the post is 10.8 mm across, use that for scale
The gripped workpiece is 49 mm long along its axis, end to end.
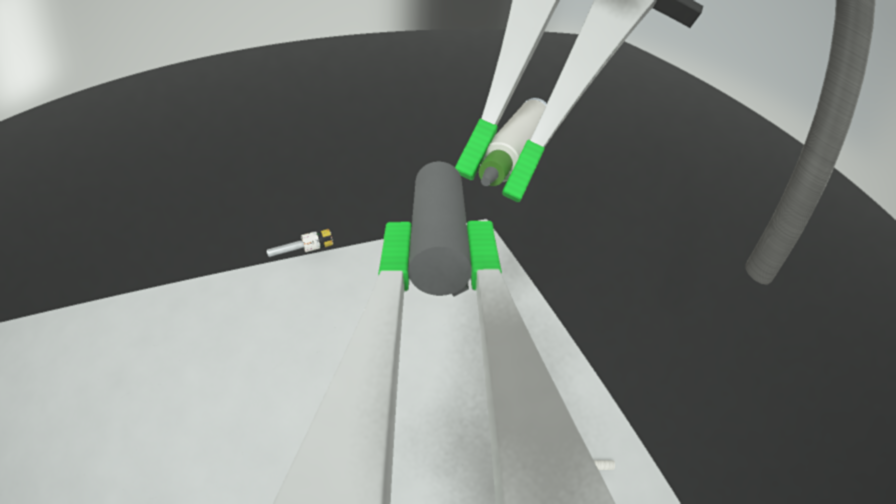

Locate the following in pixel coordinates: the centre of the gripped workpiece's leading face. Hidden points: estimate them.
(438, 182)

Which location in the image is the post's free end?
(485, 181)

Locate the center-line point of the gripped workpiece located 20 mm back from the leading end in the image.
(439, 211)

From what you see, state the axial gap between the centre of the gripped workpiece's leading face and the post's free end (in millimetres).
5

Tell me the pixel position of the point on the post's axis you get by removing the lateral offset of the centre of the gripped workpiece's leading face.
(481, 187)

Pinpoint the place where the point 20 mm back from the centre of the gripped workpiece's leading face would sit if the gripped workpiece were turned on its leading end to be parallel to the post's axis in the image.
(415, 206)

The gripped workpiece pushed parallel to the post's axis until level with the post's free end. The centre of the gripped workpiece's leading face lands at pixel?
(444, 176)

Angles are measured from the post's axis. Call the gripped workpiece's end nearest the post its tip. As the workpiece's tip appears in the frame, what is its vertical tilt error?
Tip tilted up

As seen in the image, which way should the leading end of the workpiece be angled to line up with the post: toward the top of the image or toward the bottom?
bottom
